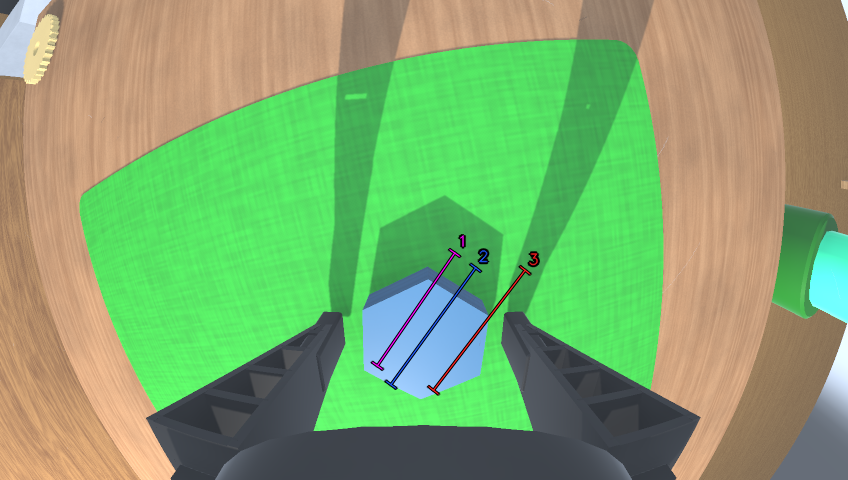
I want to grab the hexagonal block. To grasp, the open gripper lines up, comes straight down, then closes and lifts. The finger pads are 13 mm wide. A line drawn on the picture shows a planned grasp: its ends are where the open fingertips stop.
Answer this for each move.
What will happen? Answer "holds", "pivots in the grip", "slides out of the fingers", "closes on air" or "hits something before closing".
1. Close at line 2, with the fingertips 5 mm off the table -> holds
